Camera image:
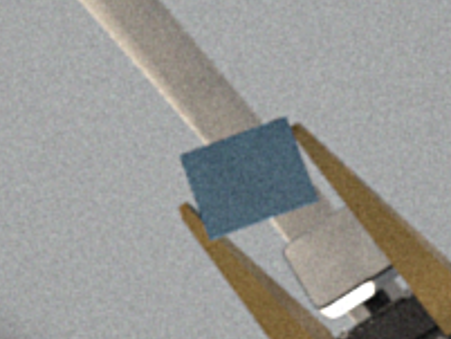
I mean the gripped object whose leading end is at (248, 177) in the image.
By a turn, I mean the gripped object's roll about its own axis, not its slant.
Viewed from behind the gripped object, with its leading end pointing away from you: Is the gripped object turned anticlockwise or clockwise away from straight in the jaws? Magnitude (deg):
15° anticlockwise
